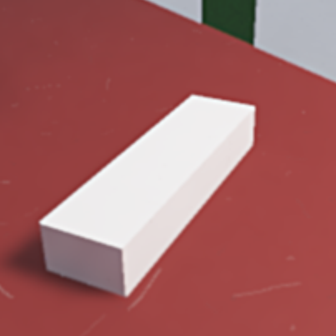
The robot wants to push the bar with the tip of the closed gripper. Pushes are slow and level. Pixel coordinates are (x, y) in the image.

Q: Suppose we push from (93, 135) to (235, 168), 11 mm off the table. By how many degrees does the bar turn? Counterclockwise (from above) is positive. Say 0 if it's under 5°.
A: -45
